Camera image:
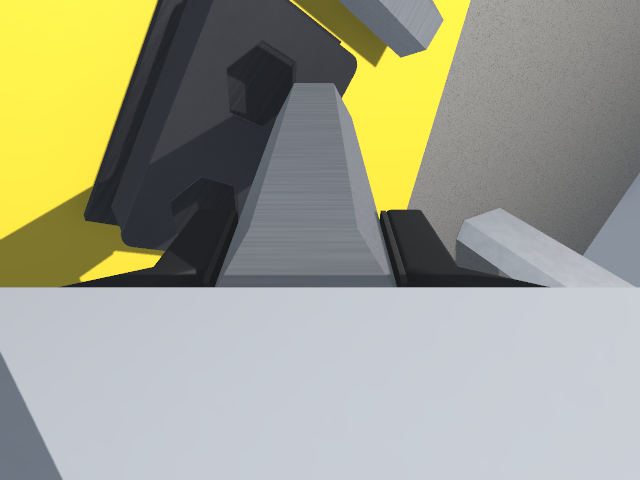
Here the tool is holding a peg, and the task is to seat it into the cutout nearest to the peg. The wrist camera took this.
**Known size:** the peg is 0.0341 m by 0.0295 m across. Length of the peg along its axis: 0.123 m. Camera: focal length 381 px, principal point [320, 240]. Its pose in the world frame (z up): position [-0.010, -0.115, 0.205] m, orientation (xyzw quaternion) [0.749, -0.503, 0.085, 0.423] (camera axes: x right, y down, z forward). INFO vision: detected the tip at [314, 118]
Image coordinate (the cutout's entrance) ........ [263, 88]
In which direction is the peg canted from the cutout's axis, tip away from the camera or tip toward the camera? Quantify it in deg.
Away, 32°
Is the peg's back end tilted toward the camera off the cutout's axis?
Yes
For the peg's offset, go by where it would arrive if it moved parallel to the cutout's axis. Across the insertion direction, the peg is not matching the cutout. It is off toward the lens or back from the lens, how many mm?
Back from the lens, 19.5 mm.
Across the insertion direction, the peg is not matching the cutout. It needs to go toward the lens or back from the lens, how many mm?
Toward the lens, 19.5 mm.
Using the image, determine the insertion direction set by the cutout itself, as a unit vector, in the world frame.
[0.00, 0.00, -1.00]
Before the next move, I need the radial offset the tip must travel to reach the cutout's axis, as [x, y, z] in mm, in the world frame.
[0.1, 19.6, 0.0]
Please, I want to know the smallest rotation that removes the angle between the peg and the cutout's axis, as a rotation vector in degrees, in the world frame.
[33, 11, 0]
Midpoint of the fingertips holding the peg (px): [309, 229]
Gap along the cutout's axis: 16.7 mm
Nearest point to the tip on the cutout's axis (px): [281, 100]
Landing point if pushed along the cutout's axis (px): [295, 105]
